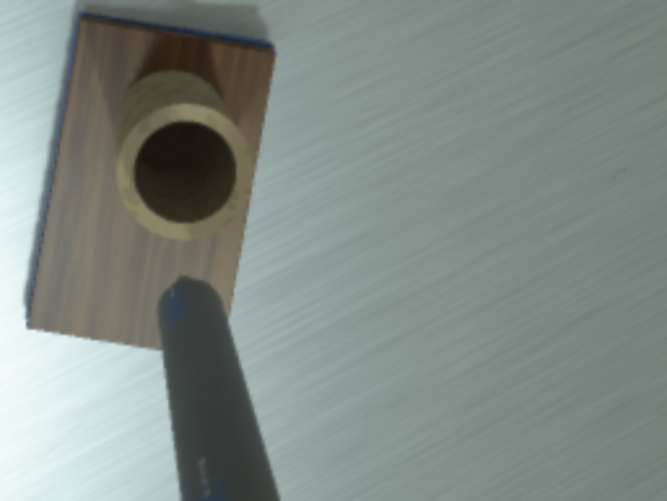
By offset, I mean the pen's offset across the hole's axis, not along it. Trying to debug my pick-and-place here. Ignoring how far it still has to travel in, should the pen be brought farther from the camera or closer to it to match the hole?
Closer
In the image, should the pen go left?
No
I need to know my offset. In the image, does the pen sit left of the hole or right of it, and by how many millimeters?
Left of it, 4 mm
